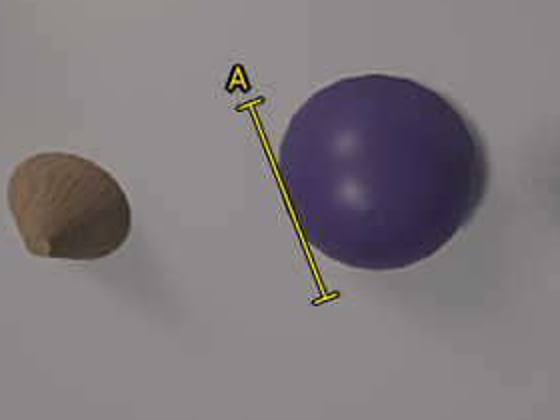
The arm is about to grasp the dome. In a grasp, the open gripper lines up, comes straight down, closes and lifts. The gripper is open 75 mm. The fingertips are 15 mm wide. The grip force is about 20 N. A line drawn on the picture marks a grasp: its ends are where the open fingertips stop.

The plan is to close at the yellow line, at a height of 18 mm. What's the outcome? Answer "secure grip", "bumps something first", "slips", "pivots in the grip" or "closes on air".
slips
